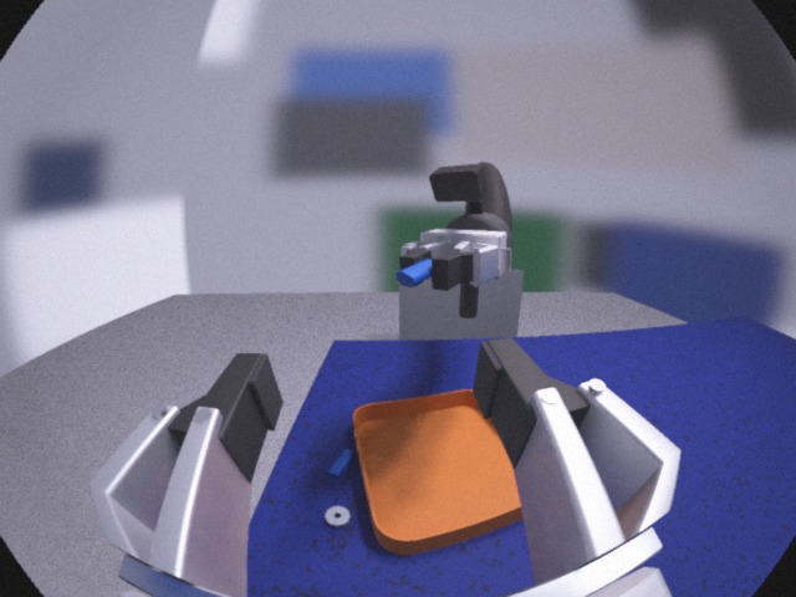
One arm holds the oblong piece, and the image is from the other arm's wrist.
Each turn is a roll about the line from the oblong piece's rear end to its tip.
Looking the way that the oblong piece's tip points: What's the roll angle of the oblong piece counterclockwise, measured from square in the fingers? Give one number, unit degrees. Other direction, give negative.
24

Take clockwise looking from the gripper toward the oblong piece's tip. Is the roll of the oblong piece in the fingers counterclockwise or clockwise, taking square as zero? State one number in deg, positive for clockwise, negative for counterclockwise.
-24

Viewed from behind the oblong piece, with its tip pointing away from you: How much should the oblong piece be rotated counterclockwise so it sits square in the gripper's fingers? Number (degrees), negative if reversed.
-24
